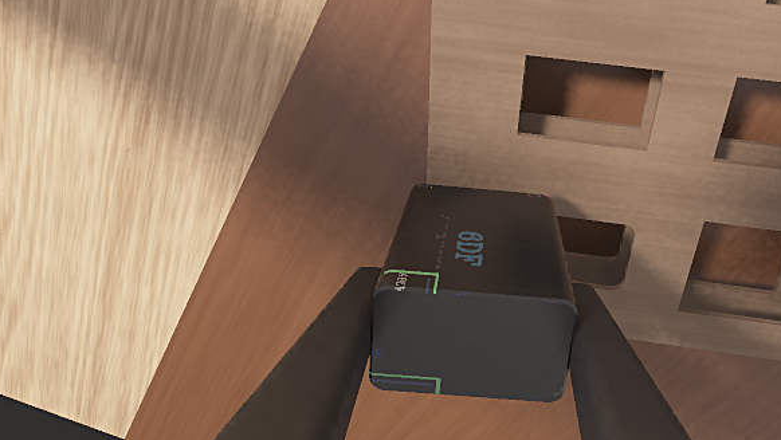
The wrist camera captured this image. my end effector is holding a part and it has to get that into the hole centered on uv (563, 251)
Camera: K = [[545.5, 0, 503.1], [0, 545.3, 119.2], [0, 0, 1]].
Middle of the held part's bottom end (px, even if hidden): x=479, y=228
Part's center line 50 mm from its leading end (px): x=472, y=335
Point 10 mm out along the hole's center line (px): x=563, y=270
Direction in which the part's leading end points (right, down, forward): [-0.01, -0.29, 0.96]
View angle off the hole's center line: 39°
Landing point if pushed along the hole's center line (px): x=485, y=204
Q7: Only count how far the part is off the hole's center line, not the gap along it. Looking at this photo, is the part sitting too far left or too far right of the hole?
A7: It's sitting too far left.
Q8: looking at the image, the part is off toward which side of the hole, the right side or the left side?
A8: the left side
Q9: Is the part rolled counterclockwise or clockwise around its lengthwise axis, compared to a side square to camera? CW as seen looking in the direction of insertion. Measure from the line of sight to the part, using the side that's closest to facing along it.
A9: Clockwise
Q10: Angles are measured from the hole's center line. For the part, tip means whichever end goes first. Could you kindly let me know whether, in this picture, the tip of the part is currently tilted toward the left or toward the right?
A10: The tip is tilted toward the left.
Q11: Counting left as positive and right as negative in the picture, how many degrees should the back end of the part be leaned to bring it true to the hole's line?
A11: 6°
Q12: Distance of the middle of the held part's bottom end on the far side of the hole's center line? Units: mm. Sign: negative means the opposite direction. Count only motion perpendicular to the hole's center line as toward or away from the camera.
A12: -15.5
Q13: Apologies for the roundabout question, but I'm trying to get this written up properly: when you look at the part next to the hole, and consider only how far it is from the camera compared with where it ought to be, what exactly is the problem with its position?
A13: It's too close to the camera
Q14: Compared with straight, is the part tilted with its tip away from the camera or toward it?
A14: It's tilted with its tip away from the camera.
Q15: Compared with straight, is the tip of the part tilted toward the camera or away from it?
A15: The tip is tilted 9° away from the camera.
